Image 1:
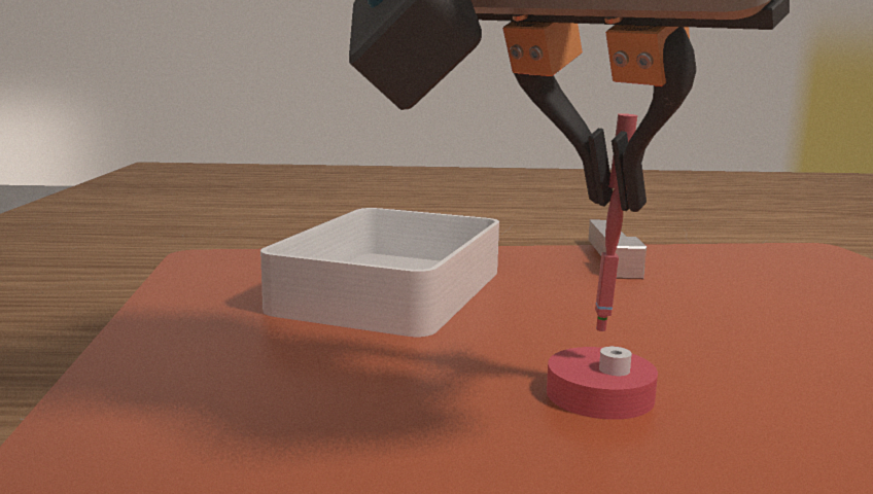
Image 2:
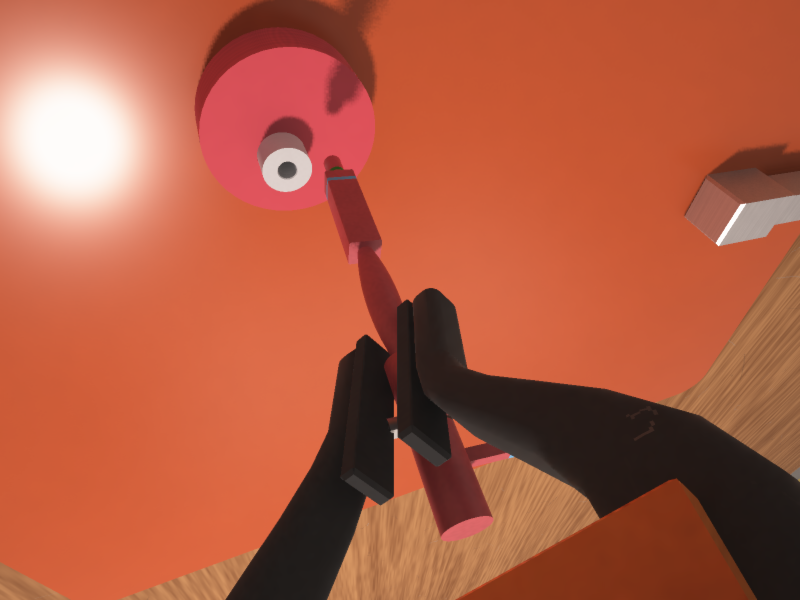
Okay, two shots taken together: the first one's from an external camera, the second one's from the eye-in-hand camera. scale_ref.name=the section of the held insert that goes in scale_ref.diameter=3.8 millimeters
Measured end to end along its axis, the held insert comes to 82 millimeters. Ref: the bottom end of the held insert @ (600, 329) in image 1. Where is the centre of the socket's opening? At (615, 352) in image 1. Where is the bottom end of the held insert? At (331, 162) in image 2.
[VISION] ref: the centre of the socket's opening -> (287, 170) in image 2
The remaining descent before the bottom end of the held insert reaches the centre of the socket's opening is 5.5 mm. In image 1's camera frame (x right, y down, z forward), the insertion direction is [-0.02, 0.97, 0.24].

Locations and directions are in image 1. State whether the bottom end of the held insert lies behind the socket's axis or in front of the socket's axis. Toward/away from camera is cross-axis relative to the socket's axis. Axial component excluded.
behind

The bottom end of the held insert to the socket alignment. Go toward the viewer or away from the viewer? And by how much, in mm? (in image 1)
toward, 7.8 mm

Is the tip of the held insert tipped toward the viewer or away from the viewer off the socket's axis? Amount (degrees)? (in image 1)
away, 2°

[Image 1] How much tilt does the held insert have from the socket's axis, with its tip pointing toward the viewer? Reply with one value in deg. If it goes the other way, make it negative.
-2

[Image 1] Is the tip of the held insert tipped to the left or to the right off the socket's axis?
left

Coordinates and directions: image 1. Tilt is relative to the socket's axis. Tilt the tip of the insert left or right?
Right

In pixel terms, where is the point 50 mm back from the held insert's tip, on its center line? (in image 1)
(616, 203)

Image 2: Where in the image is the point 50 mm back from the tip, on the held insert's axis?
(394, 332)

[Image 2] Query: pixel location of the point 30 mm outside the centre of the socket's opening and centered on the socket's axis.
(318, 252)

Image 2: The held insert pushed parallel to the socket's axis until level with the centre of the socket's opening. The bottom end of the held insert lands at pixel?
(325, 150)

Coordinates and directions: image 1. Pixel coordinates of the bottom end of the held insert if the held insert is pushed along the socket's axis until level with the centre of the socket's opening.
(599, 343)

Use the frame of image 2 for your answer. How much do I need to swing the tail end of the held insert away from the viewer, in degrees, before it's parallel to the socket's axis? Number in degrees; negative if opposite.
-1

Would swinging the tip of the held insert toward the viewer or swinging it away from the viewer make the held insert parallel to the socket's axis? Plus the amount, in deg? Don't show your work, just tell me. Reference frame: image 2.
away, 1°
